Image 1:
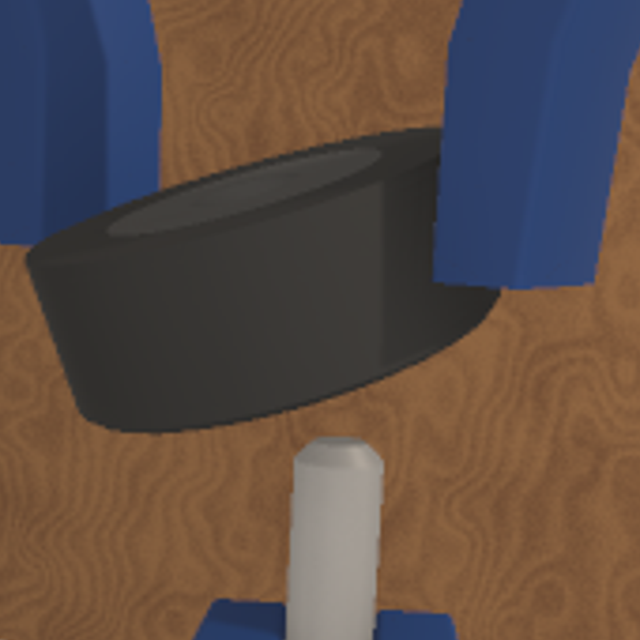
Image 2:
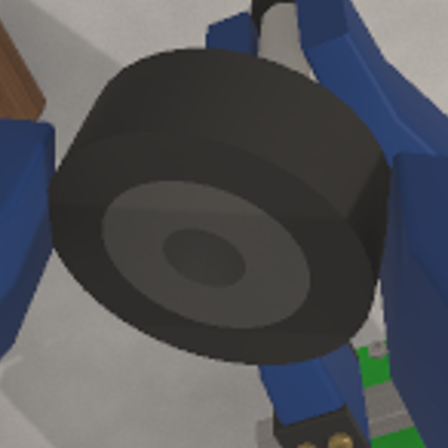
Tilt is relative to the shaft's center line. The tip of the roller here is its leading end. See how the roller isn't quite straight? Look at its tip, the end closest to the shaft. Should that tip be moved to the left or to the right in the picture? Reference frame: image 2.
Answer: Left
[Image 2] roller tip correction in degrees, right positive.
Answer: -11
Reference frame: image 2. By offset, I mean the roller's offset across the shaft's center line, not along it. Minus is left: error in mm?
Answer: -6 mm
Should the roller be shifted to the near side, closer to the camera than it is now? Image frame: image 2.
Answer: Yes
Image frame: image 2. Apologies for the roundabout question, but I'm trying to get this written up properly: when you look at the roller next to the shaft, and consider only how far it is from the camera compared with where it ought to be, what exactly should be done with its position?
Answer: Move it closer to the camera
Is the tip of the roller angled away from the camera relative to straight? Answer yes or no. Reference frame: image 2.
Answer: no
